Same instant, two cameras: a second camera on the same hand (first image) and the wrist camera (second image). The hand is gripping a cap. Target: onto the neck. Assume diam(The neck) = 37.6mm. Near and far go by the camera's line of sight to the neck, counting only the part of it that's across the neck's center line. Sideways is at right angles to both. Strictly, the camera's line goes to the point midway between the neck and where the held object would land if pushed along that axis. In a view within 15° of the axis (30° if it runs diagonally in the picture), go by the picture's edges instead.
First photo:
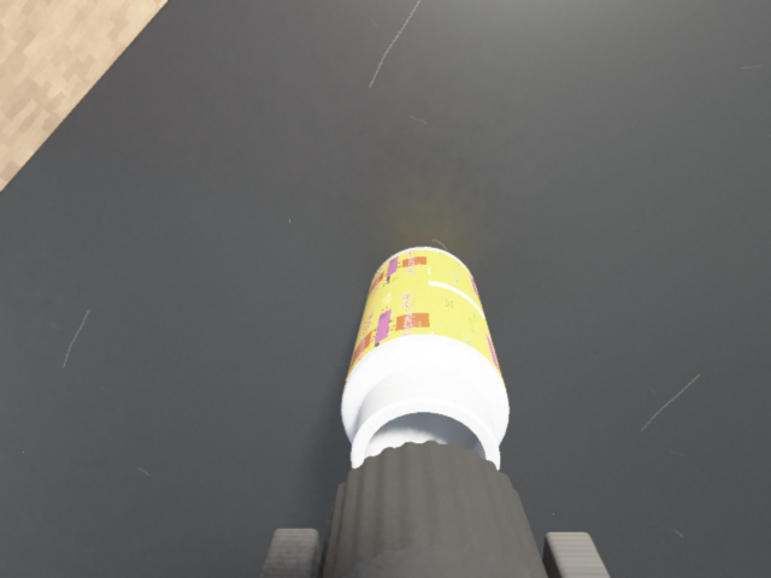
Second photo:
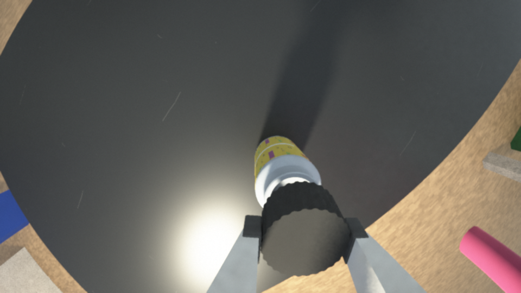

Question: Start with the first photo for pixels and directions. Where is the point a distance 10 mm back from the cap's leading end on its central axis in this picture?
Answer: (428, 562)
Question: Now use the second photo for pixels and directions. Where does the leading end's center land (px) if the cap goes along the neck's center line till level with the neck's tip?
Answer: (293, 200)
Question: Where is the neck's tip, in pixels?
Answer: (293, 200)
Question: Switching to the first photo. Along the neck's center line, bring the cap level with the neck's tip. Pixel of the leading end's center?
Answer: (424, 463)
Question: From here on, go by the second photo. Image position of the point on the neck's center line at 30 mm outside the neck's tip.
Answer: (302, 223)
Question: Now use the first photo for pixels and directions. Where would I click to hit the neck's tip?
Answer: (424, 463)
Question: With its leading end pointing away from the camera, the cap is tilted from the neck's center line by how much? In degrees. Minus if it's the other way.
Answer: +5.0
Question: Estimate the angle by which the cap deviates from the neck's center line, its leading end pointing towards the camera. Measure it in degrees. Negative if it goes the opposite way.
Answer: -5.0
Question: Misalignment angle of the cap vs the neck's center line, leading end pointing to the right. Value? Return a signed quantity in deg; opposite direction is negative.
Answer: -2.9
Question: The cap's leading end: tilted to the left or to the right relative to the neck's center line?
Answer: left
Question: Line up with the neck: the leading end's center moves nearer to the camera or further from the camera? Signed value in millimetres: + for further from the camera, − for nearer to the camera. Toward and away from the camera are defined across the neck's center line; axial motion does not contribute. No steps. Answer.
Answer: 0.0
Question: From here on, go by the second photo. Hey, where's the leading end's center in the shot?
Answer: (299, 214)
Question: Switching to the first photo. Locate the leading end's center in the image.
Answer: (425, 525)
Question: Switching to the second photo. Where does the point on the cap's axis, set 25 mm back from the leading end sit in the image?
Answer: (305, 243)
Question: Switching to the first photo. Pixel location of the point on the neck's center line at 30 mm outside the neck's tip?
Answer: (426, 566)
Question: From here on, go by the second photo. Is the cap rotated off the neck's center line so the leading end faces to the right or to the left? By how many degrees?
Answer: right, 4.6 degrees
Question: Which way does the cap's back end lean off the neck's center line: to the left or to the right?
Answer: left
